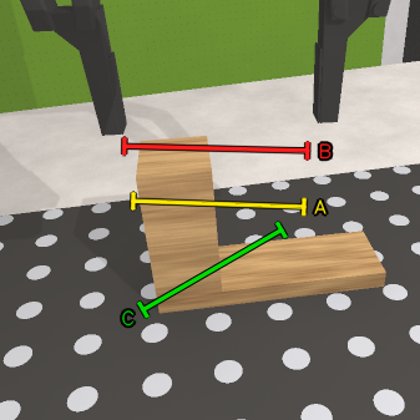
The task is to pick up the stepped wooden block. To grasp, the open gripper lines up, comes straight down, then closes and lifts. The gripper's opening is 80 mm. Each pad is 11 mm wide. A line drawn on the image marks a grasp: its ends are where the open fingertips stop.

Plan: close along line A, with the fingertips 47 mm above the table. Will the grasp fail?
No
